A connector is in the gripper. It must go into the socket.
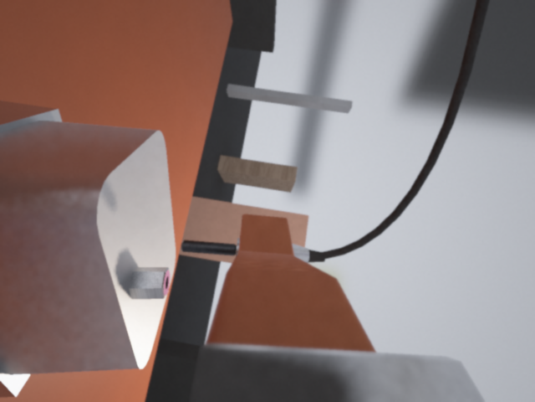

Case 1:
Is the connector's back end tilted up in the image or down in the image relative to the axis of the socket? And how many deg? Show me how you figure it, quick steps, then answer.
Tip at (181, 245)
30 mm back along its center line: (271, 252)
If it were straight, that would be at (271, 247)
The difference has a component of 5.6 px down in the image
At about 2.95 px/mm, that's 5.6 / 2.95 = 1.9 mm
Its back end leans asin(1.9 / 30) = 4° that way, so its tip points up in the image
Answer: Down, 4 degrees
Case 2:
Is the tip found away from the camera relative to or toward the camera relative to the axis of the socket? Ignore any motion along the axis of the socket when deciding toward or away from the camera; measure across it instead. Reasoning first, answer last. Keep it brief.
Tip at (181, 245), socket at (166, 282)
Gap along the axis ≈ 4.6 mm
Pushed straight in, it lands at (167, 245)
Its miss has a component of 3.3 px toward the camera
Scale that way ≈ 0.7 px/mm
Offset = 3.3 / 0.7 = 4.7 mm
Answer: Toward
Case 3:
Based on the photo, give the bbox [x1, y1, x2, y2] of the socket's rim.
[165, 276, 168, 289]
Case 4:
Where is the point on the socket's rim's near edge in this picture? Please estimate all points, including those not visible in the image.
(165, 283)
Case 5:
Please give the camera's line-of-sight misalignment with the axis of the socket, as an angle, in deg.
78 degrees
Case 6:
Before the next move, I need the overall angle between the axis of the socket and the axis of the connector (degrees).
4 degrees
